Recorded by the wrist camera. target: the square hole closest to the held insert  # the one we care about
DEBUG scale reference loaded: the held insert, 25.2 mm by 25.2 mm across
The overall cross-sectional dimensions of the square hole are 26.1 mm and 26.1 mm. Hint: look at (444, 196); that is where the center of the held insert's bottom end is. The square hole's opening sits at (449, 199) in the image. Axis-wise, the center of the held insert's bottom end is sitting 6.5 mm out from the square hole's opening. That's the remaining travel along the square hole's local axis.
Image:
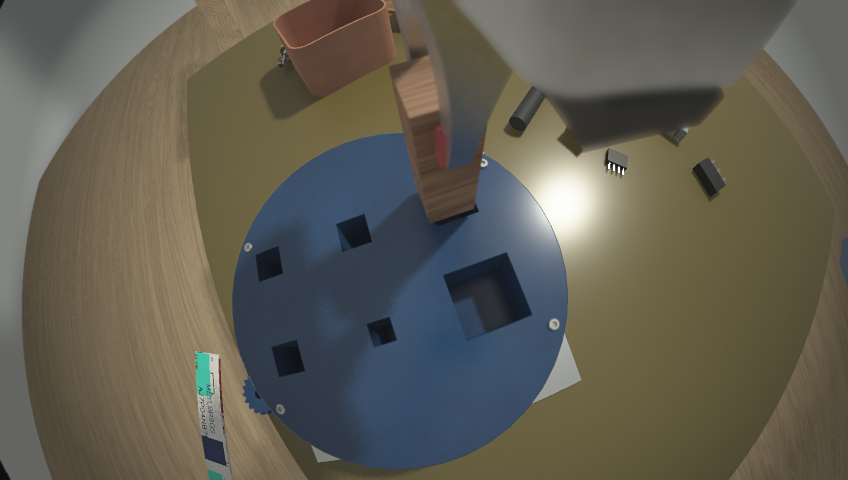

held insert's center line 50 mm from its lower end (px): (441, 143)
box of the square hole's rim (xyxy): [420, 174, 479, 226]
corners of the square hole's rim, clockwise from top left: (420, 187), (462, 174), (479, 211), (435, 226)
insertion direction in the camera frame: [0.05, 0.33, 0.94]
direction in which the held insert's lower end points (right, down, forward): [0.04, 0.31, 0.95]
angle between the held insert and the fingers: 3°
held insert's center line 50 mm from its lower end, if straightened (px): (440, 141)
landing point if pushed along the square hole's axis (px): (444, 201)
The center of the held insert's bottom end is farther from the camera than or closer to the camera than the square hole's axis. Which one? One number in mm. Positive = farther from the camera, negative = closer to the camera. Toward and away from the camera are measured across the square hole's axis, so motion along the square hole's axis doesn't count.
-0.9
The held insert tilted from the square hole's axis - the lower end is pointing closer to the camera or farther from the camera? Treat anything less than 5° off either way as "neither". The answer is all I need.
neither
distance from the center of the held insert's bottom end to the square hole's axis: 3.2 mm
